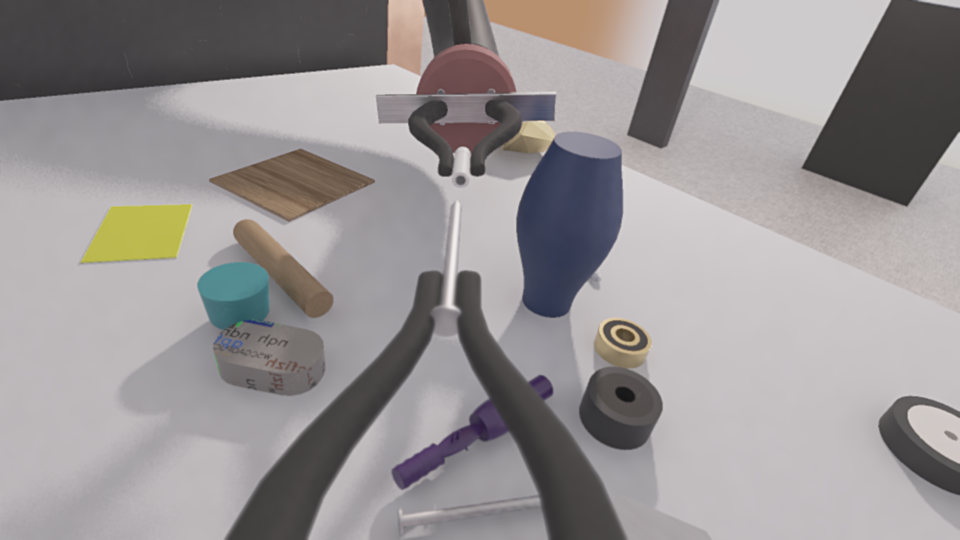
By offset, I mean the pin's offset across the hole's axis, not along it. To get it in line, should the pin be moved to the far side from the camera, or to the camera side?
To the far side from the camera, 2.0 mm.
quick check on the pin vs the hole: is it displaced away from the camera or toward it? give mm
toward the camera, 2.0 mm
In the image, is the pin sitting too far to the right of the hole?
No
